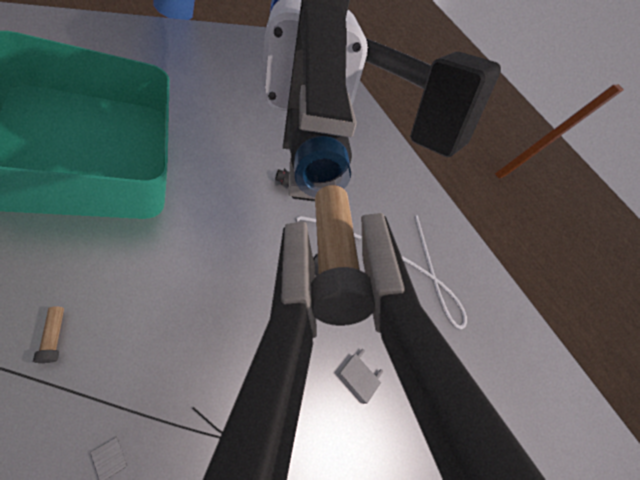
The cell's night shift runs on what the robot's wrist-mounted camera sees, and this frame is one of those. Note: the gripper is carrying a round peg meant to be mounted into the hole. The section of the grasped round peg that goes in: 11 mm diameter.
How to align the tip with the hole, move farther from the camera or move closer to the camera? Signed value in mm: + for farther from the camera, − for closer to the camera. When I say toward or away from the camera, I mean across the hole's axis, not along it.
-2.8
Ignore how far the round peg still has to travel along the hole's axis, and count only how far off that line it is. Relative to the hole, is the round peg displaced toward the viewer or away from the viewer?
Away from the viewer
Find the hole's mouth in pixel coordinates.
(322, 175)
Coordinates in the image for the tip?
(331, 198)
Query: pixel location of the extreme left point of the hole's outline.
(304, 177)
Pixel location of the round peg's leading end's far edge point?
(332, 211)
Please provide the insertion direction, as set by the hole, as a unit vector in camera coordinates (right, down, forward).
[-0.02, -0.70, 0.71]
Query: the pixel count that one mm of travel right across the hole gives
2.9
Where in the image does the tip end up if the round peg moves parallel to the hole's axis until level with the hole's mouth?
(329, 181)
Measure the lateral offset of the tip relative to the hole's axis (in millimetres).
3.4 mm
